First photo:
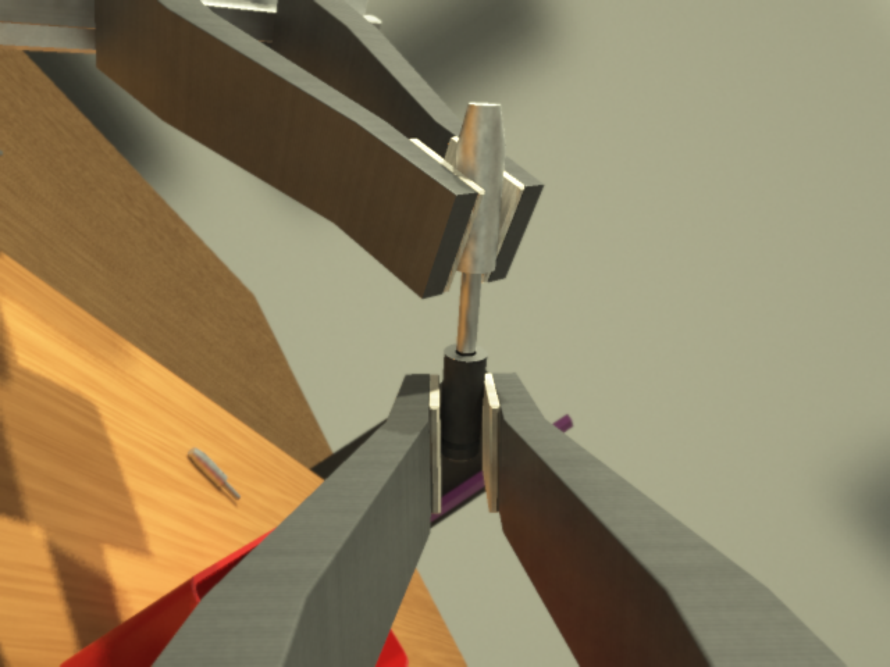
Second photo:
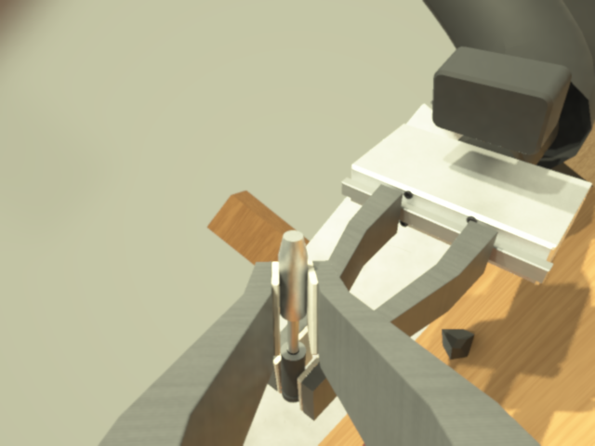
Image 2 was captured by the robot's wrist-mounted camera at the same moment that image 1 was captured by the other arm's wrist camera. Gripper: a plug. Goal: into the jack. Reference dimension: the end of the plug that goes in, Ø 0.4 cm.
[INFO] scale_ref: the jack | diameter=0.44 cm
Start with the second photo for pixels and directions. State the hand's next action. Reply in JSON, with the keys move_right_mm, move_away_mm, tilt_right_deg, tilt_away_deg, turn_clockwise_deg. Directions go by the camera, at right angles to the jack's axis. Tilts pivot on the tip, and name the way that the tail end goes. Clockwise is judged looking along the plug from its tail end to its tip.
{"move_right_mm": 0.0, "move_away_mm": 0.0, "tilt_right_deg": 0, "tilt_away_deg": 0, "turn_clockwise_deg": 0}
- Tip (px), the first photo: x=465, y=351
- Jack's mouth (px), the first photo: x=465, y=352
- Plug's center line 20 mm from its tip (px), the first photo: x=473, y=256
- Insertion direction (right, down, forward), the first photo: [-0.06, 0.92, 0.38]
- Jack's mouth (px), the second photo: x=293, y=350
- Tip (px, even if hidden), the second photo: x=293, y=350
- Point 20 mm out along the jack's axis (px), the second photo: x=293, y=307
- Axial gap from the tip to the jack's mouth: 0 mm
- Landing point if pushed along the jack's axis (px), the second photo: x=293, y=350
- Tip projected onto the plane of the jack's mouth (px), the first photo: x=465, y=352
